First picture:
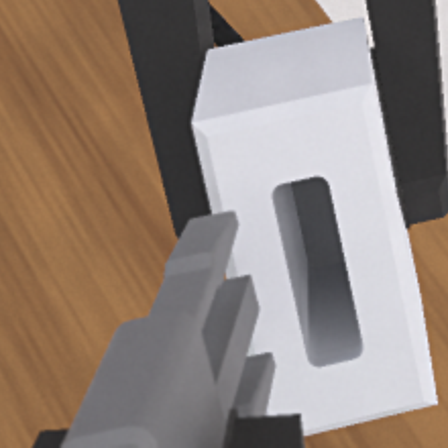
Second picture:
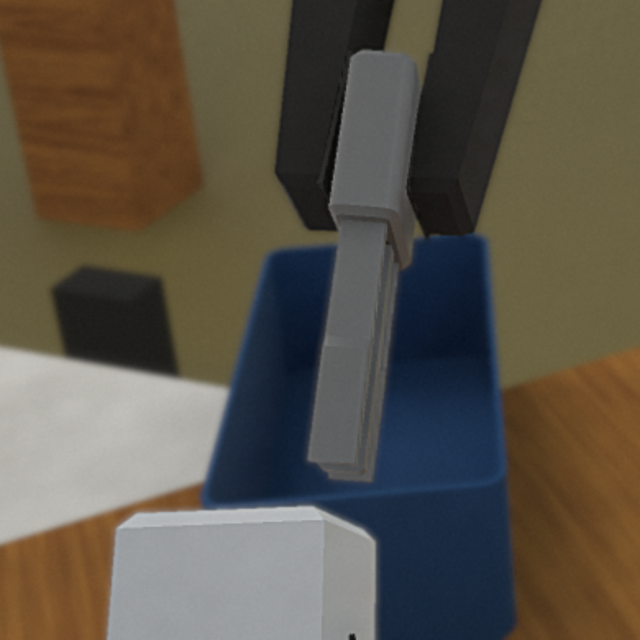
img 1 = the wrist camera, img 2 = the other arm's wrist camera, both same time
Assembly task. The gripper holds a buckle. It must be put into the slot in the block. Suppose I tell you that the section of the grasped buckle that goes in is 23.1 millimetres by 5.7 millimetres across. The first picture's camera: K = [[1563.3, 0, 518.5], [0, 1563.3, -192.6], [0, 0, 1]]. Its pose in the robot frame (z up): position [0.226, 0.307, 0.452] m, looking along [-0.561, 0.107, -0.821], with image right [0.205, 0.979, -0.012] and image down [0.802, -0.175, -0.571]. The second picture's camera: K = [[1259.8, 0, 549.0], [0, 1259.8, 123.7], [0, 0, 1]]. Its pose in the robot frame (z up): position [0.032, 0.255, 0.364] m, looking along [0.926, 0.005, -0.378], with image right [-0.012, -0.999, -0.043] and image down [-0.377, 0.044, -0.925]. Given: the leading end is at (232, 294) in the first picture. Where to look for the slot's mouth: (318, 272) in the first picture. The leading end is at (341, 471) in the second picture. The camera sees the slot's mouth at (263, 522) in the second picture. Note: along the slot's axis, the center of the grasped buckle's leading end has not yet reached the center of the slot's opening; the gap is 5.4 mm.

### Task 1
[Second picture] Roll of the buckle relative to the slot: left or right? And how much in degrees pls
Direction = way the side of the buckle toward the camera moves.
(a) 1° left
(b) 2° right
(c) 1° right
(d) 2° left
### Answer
b

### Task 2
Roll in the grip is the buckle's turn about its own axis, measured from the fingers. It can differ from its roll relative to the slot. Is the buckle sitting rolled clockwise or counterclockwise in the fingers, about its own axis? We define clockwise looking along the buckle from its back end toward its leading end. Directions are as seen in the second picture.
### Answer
counterclockwise

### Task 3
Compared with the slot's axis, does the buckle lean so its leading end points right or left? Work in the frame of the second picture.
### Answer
left

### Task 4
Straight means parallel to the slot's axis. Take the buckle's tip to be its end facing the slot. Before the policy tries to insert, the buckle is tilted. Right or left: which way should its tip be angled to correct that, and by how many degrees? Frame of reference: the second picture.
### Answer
Right, 6 degrees

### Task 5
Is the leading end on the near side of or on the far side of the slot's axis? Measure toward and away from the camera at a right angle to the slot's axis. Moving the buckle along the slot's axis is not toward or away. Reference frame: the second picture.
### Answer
near side

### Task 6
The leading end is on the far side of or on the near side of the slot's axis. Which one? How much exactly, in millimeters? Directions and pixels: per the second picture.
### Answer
3.9 mm to the near side

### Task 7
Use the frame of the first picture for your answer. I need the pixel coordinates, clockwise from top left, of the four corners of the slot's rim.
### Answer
(269, 186), (326, 173), (365, 356), (309, 369)

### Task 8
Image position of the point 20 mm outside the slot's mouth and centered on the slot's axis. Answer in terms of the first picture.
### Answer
(319, 350)

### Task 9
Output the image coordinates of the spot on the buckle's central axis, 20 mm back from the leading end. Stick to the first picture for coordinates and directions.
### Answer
(203, 384)

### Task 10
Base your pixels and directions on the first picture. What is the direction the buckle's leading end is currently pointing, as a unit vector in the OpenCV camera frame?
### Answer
[-0.02, -0.17, 0.99]

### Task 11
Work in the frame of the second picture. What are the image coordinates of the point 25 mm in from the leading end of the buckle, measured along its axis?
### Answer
(367, 275)

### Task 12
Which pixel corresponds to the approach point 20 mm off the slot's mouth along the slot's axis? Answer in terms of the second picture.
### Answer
(269, 360)

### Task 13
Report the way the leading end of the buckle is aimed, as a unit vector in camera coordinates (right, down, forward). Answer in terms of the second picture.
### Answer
[-0.07, 0.93, -0.37]

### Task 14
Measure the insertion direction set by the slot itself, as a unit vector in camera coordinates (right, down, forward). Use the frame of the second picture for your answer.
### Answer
[0.04, 0.93, -0.36]

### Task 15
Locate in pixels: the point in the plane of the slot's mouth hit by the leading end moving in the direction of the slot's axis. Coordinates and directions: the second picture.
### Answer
(341, 517)

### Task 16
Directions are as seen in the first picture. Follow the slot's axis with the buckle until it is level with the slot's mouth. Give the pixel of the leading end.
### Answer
(234, 275)
